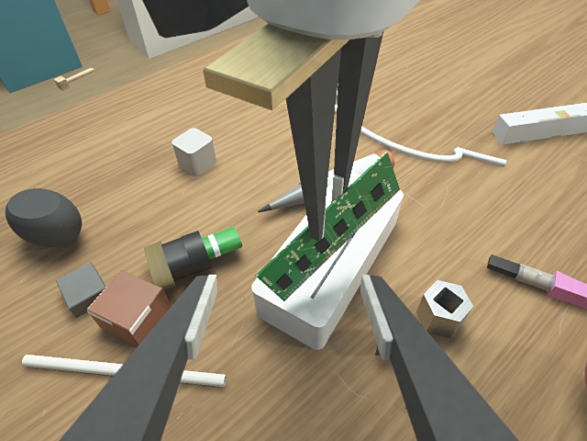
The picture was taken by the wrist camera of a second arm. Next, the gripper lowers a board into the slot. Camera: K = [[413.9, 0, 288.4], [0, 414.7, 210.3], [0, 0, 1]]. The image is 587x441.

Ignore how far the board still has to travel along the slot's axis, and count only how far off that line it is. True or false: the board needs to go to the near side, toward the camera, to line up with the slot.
False
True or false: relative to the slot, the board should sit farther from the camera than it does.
True
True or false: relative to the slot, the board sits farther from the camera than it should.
False
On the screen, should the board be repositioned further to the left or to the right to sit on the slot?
It should be repositioned further to the right.
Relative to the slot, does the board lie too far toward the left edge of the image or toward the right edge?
It lies too far toward the left edge.
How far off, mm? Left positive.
3.0 mm
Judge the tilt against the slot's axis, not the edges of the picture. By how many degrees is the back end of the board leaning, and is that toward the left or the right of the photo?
20°, toward the left.
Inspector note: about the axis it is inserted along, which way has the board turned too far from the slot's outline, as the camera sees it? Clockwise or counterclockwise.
clockwise
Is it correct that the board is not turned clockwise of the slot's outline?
No
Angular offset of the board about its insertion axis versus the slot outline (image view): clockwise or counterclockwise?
clockwise
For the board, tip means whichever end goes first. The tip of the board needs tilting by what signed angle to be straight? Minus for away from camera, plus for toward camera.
+11°
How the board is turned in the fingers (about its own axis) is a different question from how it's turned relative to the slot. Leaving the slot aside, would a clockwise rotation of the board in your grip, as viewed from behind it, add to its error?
Yes
